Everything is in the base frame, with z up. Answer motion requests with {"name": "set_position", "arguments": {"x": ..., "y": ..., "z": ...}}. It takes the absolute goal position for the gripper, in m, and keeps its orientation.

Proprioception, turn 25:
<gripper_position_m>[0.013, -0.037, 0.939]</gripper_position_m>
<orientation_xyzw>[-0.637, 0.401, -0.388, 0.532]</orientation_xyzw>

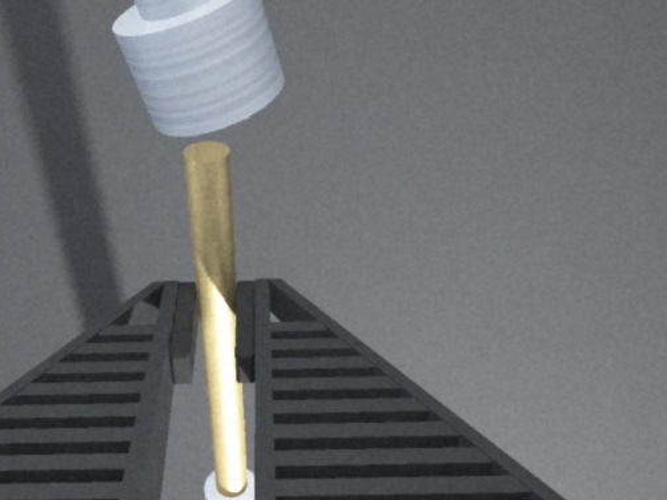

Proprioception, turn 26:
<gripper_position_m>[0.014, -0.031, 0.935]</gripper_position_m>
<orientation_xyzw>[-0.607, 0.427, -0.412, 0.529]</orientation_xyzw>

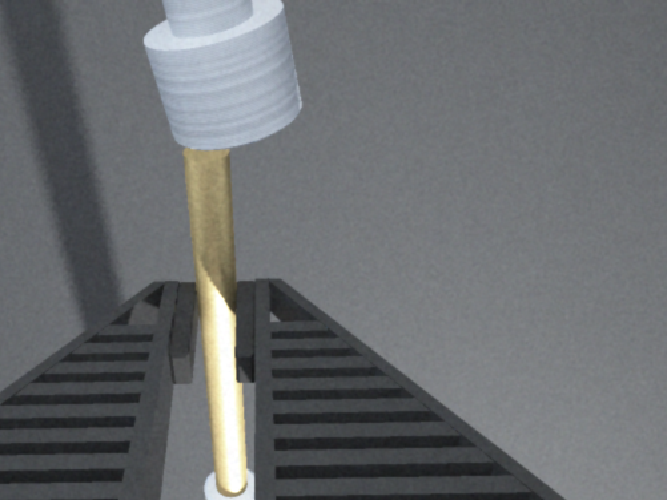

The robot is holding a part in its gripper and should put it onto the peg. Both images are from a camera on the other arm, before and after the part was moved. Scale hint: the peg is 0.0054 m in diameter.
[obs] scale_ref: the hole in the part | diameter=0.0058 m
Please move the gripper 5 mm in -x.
{"name": "set_position", "arguments": {"x": 0.009, "y": -0.031, "z": 0.935}}

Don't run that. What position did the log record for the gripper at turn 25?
[0.013, -0.037, 0.939]

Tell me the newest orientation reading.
[-0.607, 0.427, -0.412, 0.529]
